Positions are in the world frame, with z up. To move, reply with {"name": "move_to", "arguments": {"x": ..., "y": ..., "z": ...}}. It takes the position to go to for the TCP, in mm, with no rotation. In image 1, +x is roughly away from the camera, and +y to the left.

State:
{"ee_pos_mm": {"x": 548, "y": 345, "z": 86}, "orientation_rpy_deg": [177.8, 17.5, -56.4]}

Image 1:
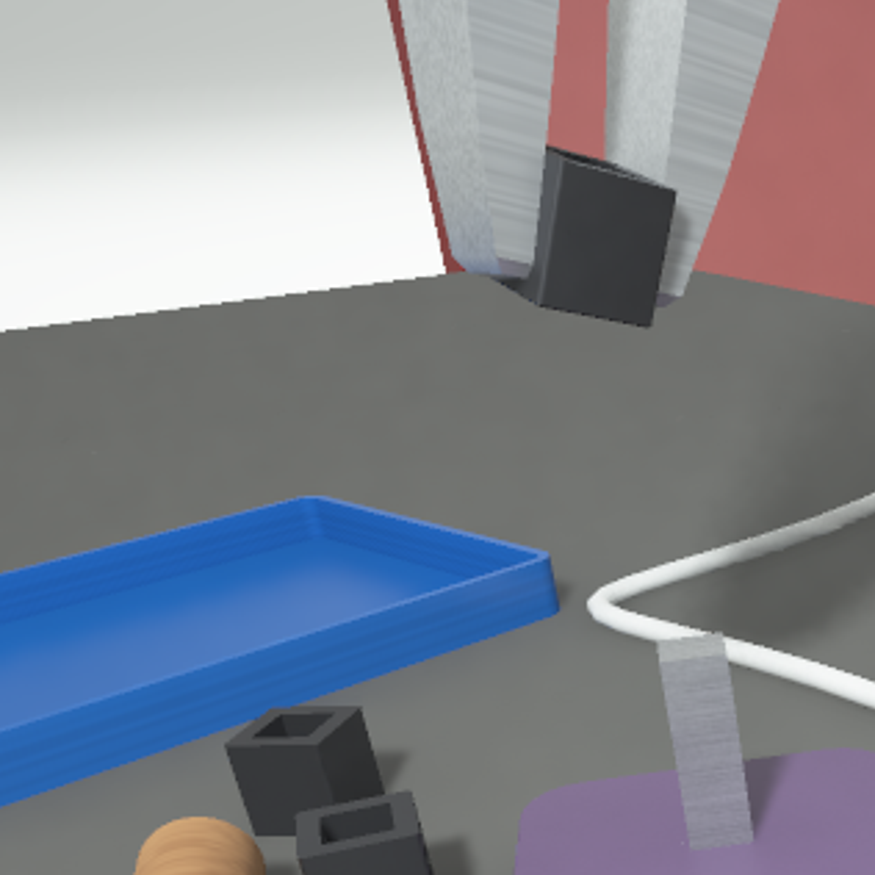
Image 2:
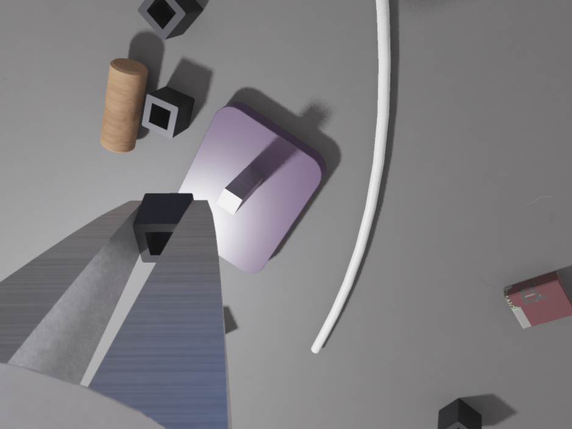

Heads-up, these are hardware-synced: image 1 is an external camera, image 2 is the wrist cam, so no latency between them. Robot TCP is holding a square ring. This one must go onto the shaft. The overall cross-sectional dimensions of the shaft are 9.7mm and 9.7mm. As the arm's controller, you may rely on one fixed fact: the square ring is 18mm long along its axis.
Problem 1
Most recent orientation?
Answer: [177.8, 17.5, -56.4]
